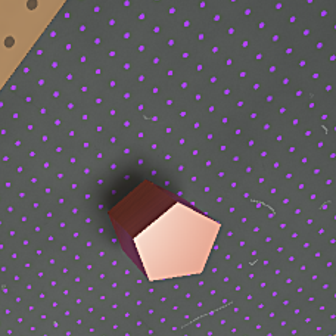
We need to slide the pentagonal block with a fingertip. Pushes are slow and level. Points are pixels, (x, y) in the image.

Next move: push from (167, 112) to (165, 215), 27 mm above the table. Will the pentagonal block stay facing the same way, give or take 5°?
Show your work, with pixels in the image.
In the image, it goes mostly down.
The center of mass is at (160, 230). Projected to the push's height, it's at (165, 234).
The push's line passes through the center of mass.
Pushing down, through the center of mass, slides it with almost no turn.
Answer: Yes.
